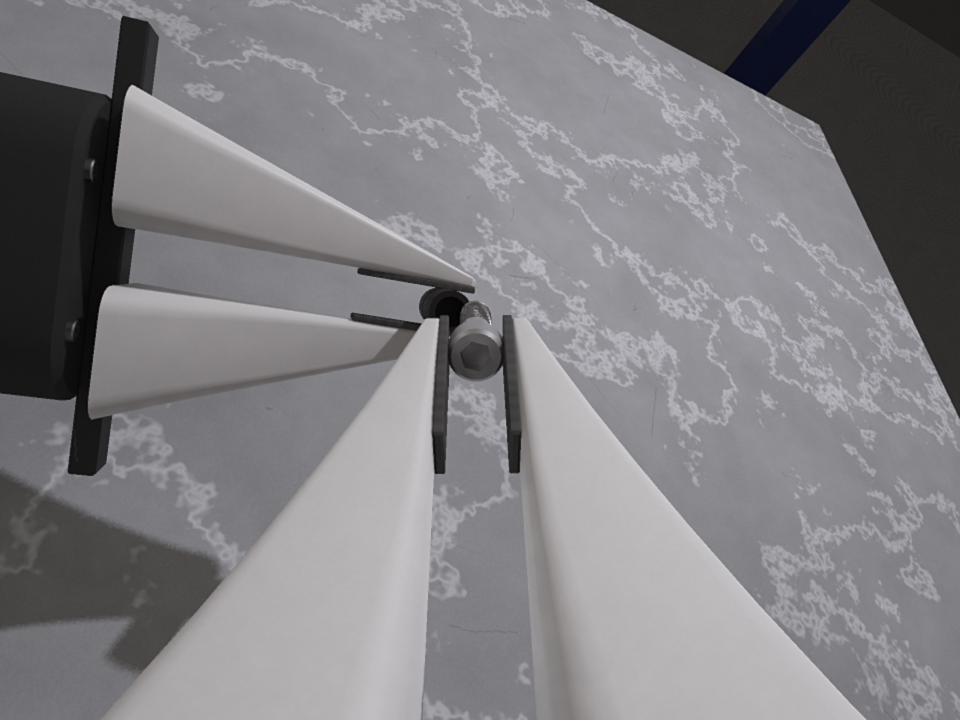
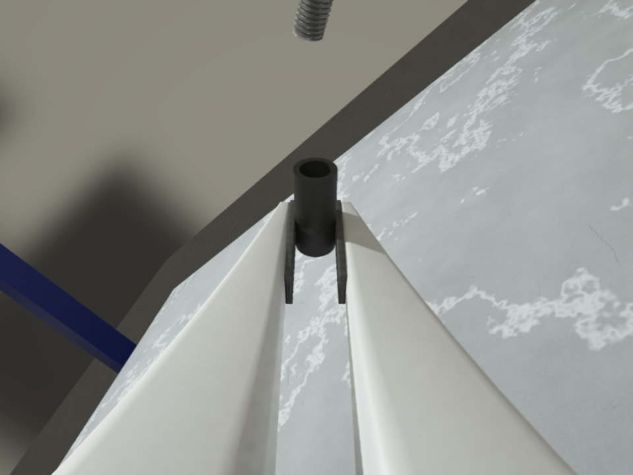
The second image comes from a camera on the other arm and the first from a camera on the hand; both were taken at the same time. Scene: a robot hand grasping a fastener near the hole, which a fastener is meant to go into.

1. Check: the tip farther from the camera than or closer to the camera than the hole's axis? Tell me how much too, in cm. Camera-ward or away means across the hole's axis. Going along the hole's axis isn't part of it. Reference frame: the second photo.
0.0 cm

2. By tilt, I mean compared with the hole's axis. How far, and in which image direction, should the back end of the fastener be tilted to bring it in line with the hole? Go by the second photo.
15° to the left

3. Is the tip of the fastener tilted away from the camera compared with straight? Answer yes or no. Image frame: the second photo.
yes
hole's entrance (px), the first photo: (450, 312)
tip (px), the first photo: (475, 314)
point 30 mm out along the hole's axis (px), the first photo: (474, 322)
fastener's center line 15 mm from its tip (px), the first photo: (475, 340)
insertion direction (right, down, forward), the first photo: [-0.19, -0.12, 0.97]
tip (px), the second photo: (307, 35)
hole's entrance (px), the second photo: (315, 169)
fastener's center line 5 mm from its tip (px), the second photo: (314, 8)
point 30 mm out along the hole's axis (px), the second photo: (314, 29)
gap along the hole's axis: 2.9 cm
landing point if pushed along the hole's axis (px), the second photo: (309, 168)
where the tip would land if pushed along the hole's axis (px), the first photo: (452, 306)

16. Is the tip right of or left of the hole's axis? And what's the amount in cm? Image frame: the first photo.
0.1 cm right
